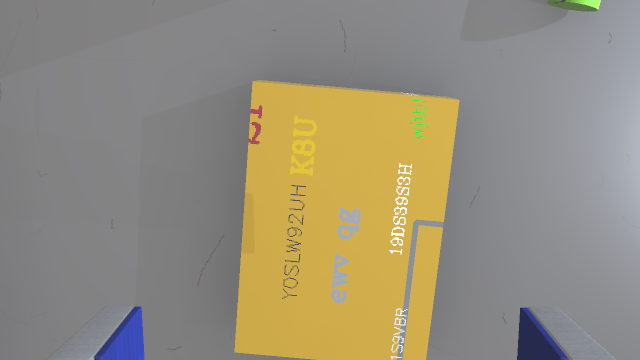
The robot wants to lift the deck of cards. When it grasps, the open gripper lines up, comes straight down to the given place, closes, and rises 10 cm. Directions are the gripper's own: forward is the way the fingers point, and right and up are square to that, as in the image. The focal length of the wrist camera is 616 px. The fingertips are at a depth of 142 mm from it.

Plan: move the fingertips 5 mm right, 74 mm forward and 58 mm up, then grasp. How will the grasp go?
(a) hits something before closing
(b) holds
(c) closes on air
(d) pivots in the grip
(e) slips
b

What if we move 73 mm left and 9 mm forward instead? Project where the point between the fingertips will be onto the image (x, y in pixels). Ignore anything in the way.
[33, 328]

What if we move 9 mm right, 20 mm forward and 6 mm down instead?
[363, 334]

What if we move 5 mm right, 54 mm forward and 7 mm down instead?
[346, 289]

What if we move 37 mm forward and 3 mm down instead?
[329, 296]

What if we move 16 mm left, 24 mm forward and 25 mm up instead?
[269, 215]

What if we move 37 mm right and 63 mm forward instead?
[443, 260]

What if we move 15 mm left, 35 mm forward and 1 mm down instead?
[276, 294]

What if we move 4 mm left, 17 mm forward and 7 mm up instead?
[312, 289]
